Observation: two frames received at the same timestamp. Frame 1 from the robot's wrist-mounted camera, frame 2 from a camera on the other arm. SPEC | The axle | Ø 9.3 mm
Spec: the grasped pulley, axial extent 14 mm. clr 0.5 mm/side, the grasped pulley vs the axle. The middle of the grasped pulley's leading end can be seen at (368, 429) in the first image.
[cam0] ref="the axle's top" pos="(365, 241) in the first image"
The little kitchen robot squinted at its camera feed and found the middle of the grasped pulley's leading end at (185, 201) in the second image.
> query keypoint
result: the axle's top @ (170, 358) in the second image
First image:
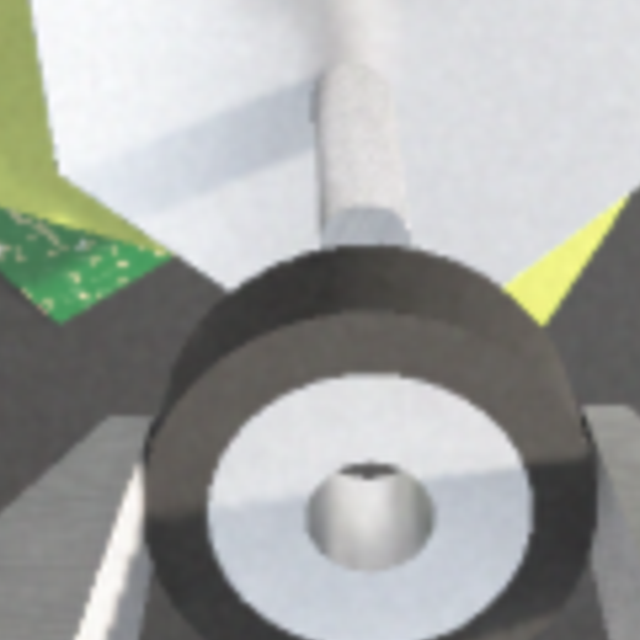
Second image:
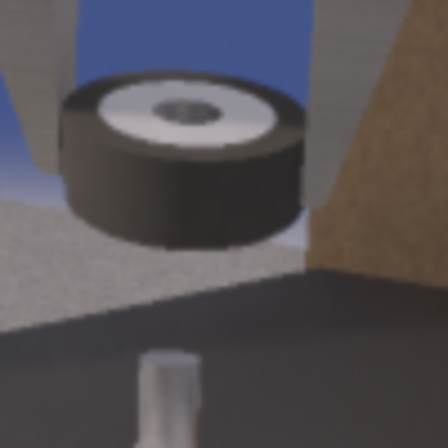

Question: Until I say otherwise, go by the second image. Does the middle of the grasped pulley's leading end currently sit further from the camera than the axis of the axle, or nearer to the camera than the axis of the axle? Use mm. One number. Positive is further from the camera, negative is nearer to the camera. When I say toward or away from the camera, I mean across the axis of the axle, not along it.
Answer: 1.8
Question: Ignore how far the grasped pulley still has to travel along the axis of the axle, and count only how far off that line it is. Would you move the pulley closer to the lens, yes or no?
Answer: Yes
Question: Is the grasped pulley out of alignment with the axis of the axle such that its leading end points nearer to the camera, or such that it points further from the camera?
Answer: further
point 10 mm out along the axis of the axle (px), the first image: (370, 307)
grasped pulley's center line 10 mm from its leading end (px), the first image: (369, 490)
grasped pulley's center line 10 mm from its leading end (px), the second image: (187, 138)
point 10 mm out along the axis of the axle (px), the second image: (172, 294)
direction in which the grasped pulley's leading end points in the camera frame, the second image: [-0.09, 0.82, 0.57]
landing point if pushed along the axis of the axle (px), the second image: (179, 355)
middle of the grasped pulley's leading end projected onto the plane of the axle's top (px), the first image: (355, 257)
